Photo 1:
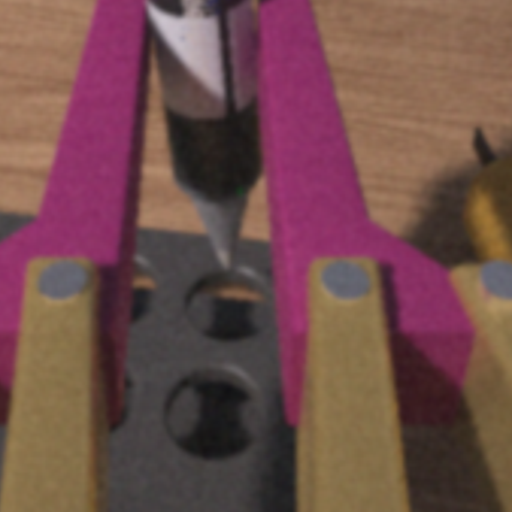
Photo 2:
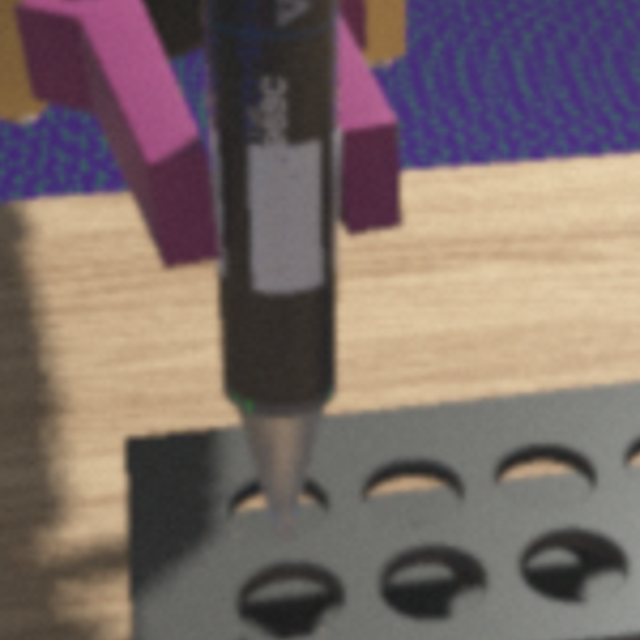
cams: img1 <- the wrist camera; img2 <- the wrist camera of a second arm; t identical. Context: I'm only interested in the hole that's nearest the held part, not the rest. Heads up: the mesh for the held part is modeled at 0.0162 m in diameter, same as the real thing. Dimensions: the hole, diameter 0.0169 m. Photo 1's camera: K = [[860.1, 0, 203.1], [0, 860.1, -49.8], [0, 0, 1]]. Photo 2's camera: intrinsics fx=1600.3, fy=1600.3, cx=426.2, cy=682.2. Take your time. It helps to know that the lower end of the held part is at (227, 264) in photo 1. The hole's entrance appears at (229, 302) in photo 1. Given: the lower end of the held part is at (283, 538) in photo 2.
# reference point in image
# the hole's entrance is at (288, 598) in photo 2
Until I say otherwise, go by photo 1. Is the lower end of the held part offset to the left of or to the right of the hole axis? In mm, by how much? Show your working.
Bottom at (227, 264), hole at (229, 302)
Gap along the axis ≈ 11.7 mm
Pushed straight in, it lands at (227, 305)
Its miss has a component of 2.0 px left
Scale that way ≈ 5.07 px/mm
Offset = 2.0 / 5.07 = 0.4 mm
Answer: 0.4 mm left
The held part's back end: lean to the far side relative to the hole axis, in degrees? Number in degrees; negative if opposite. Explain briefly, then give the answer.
Bottom at (227, 264)
50 mm back along its center line: (206, 60)
If it were straight, that would be at (232, 48)
The difference has a component of 11.3 px to the near side
At about 3.65 px/mm, that's 11.3 / 3.65 = 3.1 mm
Its back end leans asin(3.1 / 50) = 4° that way, so its bottom points to the far side
Answer: -4
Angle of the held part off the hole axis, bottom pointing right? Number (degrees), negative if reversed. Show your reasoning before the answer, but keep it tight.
Bottom at (227, 264)
50 mm back along its center line: (206, 60)
If it were straight, that would be at (232, 48)
The difference has a component of 25.3 px left
At about 6.21 px/mm, that's 25.3 / 6.21 = 4.1 mm
Its back end leans asin(4.1 / 50) = 5° that way, so its bottom points right
Answer: 5
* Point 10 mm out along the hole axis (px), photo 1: (230, 266)
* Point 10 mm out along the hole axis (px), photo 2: (282, 550)
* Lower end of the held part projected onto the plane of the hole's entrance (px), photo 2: (290, 594)
